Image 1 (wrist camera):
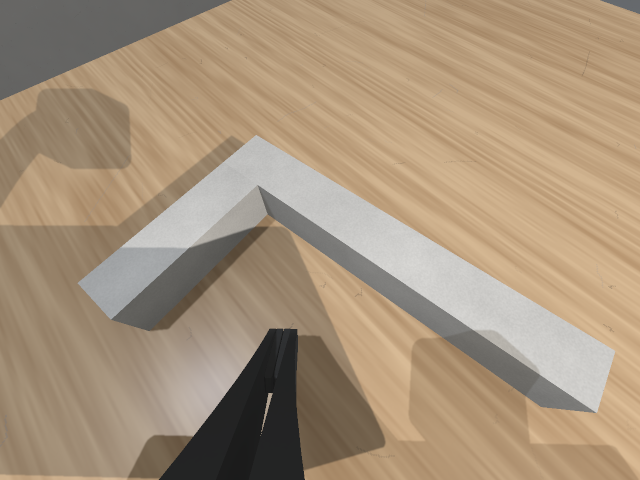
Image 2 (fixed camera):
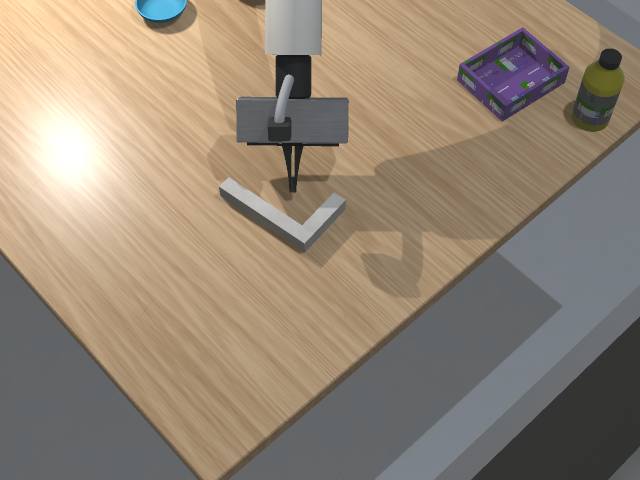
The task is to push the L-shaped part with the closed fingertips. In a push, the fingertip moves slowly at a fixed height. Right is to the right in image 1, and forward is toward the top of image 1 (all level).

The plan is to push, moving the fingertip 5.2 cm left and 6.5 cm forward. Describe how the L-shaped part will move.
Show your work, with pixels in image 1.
The push goes from (284, 335) to (180, 188).
In image 1, it goes mostly up.
The center of mass is at (317, 249). Projected to the push's height, it's at (317, 243).
The push's line passes left of the center of mass.
Pushing up, left of the center of mass, turns it clockwise.
Answer: It slides, and turns clockwise by about 15° (seen from above).

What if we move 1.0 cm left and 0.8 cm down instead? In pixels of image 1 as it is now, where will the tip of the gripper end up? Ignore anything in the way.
(259, 338)

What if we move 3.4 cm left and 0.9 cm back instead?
(183, 364)
